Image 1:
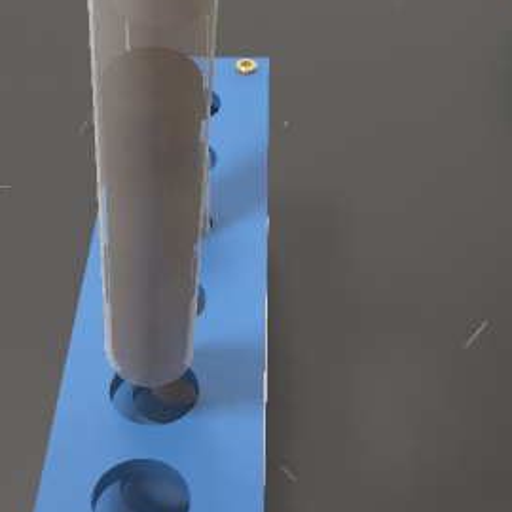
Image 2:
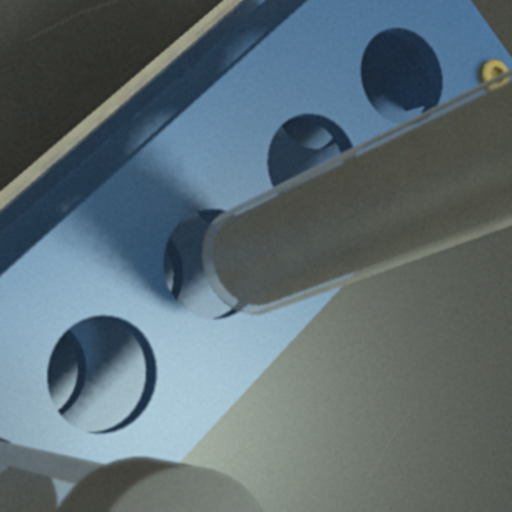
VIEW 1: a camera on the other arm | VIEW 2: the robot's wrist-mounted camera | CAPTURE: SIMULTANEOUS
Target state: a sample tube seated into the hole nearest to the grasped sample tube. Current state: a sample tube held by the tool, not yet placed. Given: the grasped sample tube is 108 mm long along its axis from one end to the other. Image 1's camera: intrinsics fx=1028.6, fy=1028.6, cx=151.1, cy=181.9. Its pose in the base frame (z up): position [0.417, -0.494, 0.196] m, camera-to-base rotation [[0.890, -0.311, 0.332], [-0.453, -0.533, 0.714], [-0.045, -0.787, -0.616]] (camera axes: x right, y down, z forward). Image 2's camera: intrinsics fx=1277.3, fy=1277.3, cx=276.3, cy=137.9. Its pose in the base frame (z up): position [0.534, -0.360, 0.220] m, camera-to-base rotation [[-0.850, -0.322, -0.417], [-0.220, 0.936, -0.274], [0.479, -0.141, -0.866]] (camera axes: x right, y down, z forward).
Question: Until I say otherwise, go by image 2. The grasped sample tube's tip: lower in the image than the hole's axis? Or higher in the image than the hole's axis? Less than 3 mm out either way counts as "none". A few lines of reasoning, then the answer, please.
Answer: Tip at (245, 262), hole at (214, 263)
Gap along the axis ≈ 9.1 mm
Pushed straight in, it lands at (215, 266)
Its miss has a component of 2.7 px toward the bottom of the picture
Scale that way ≈ 7.38 px/mm
Offset = 2.7 / 7.38 = 0.4 mm
=> none

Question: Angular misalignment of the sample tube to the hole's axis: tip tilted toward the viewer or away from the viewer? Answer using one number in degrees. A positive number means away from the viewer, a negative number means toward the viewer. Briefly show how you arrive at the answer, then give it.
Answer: Tip at (245, 262)
30 mm back along its center line: (386, 202)
If it were straight, that would be at (371, 246)
The difference has a component of 24.2 px away from the viewer
At about 7.55 px/mm, that's 24.2 / 7.55 = 3.2 mm
Its tail end leans asin(3.2 / 30) = 6° that way, so its tip points toward the viewer
=> -6

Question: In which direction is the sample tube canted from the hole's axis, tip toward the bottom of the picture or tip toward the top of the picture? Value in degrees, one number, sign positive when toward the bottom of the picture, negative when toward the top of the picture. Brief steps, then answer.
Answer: Tip at (245, 262)
30 mm back along its center line: (386, 202)
If it were straight, that would be at (371, 246)
The difference has a component of 42.9 px toward the top of the picture
At about 9.07 px/mm, that's 42.9 / 9.07 = 4.7 mm
Its tail end leans asin(4.7 / 30) = 9° that way, so its tip points toward the bottom of the picture
=> 9
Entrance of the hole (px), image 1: (154, 389)
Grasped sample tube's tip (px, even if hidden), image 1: (149, 351)
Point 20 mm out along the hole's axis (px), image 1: (148, 304)
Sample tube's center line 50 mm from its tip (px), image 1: (151, 137)
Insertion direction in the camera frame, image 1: [0.05, 0.79, 0.62]
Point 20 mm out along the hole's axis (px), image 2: (285, 254)
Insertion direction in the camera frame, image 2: [-0.48, 0.14, 0.87]
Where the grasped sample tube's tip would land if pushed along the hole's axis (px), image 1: (152, 388)

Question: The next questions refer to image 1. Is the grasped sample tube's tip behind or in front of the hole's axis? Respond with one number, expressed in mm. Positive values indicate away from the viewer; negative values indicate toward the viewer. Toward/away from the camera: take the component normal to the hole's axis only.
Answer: 0.2
